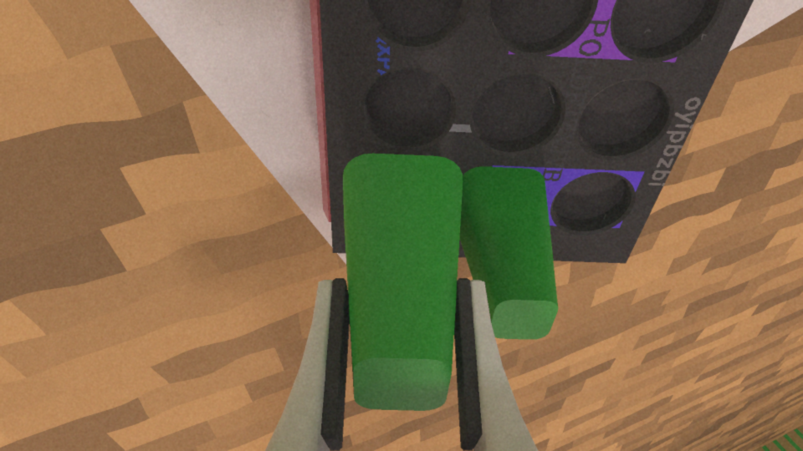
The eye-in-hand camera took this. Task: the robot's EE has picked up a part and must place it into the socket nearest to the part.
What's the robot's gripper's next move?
Move the part 2 mm to the right and 2 mm nearer to the camera. Then push it straight in.
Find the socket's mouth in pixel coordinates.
(408, 112)
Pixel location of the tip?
(401, 184)
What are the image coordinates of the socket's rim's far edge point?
(408, 149)
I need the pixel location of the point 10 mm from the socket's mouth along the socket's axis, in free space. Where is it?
(408, 135)
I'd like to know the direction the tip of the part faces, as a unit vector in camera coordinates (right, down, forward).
[0.00, -0.67, 0.74]
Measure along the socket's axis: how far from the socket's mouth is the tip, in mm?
25 mm
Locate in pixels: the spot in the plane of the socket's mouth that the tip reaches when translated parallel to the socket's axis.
(401, 120)
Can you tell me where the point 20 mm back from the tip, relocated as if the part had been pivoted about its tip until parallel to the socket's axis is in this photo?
(401, 254)
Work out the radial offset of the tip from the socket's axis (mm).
3
